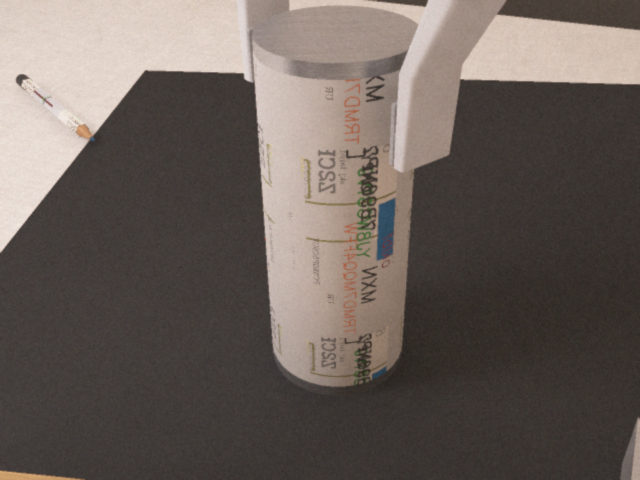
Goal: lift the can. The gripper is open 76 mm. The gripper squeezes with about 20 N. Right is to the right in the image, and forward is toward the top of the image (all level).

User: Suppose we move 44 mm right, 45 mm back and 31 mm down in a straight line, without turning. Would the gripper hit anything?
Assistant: Yes
